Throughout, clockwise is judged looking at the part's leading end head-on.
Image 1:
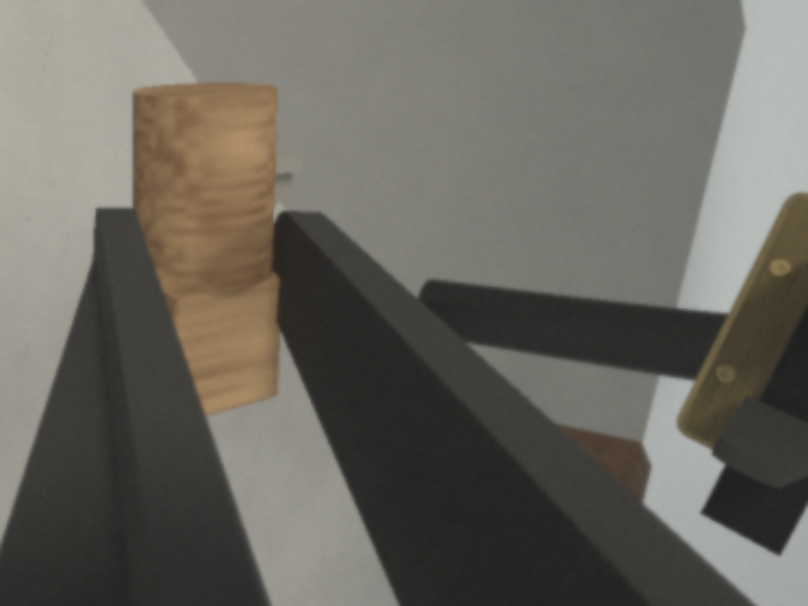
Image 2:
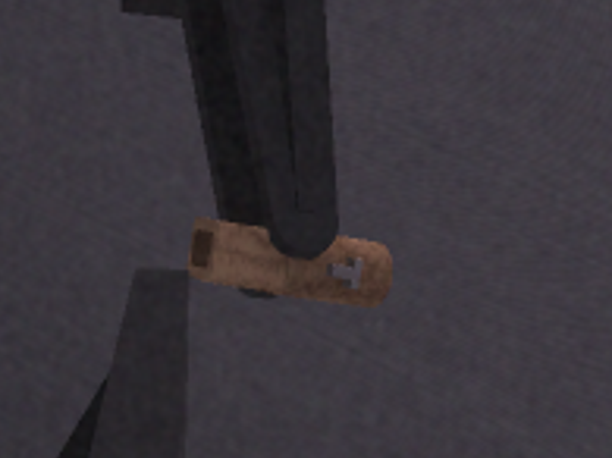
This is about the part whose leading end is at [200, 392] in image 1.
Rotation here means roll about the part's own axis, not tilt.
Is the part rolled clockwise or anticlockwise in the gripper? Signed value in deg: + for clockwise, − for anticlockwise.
26.6
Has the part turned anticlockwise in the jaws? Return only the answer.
No
